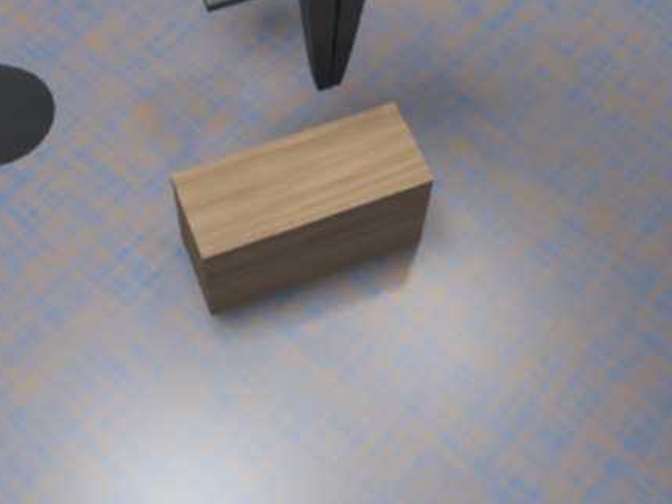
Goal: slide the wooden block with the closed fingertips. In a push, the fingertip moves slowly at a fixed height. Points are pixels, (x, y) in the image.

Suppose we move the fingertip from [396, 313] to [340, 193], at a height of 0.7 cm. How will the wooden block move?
It slides, and turns counterclockwise by about 35° (seen from above).
